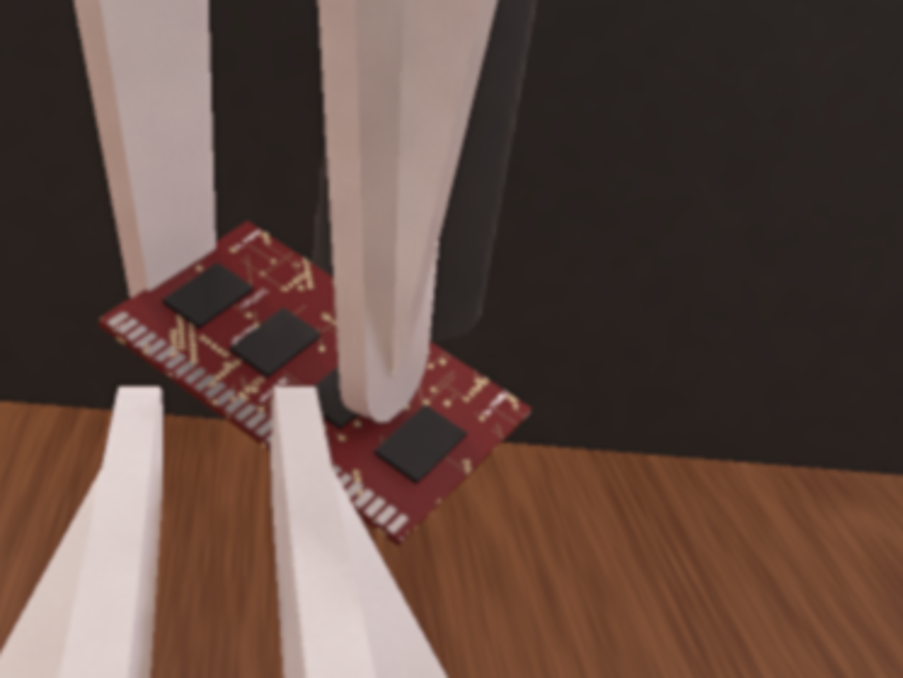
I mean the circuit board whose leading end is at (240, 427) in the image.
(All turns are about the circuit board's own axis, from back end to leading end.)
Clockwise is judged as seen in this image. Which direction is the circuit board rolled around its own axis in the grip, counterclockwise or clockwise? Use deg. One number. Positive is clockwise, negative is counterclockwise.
17
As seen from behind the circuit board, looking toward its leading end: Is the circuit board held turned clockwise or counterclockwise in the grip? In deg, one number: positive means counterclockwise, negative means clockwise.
17
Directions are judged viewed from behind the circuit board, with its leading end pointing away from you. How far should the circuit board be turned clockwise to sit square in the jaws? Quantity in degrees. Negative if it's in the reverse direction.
17
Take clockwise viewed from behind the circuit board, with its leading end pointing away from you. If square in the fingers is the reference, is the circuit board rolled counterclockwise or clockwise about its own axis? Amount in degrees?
counterclockwise, 17°
